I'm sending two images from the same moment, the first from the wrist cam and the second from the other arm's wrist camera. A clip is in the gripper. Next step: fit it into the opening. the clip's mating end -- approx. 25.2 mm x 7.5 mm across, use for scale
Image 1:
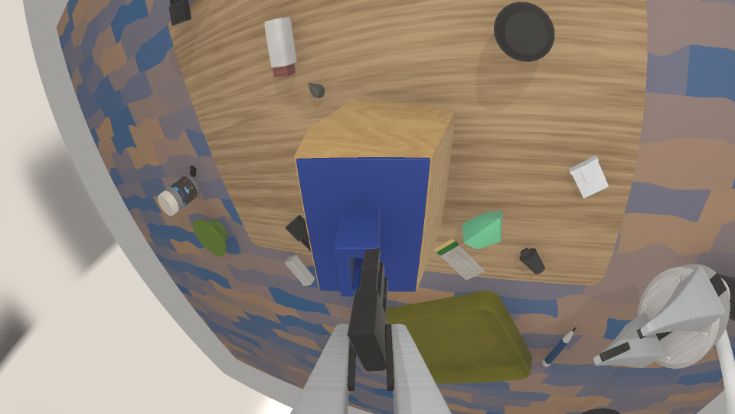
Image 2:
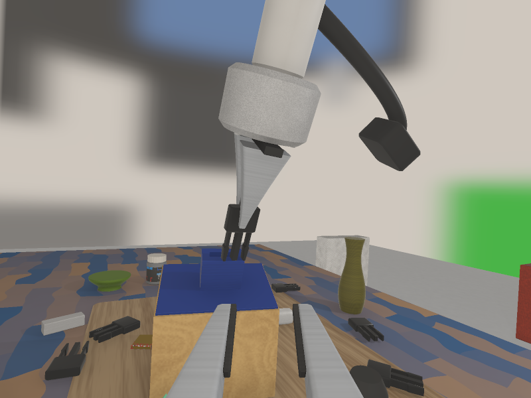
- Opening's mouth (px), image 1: [358, 274]
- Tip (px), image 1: [376, 266]
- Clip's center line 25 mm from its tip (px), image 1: [373, 301]
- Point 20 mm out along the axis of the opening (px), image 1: [356, 304]
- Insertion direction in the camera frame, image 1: [0.03, -0.60, 0.80]
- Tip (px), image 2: [233, 258]
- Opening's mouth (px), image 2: [222, 254]
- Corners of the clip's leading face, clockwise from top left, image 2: [220, 257], [242, 256], [245, 260], [223, 261]
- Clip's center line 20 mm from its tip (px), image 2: [237, 240]
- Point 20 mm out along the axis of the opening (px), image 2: [224, 236]
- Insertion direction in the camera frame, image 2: [-0.14, 0.93, 0.35]
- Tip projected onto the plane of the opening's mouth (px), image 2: [232, 260]
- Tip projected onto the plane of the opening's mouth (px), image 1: [376, 264]
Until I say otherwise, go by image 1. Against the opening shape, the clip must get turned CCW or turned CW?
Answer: CW
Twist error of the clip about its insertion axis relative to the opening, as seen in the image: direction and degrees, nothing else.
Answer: counterclockwise 12°
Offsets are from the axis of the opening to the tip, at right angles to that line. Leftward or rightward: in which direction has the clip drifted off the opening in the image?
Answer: Rightward
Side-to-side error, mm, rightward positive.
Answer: 10 mm
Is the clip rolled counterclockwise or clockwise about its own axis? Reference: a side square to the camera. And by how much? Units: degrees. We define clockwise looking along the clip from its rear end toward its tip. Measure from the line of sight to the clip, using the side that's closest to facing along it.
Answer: 17° counterclockwise
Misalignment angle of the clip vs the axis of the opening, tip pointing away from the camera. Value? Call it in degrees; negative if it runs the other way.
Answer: 6
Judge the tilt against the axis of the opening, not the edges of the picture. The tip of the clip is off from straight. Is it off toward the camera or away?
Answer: away
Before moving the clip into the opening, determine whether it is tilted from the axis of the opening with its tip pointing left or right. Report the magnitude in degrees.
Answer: 3° right
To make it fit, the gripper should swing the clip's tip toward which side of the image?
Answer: Left
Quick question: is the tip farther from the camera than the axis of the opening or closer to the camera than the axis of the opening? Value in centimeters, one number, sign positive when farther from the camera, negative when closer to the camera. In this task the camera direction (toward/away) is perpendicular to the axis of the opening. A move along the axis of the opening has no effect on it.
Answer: -0.9
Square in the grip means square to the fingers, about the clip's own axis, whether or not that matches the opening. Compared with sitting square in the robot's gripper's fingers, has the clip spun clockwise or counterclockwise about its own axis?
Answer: Counterclockwise
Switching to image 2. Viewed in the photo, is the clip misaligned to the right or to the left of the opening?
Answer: Right
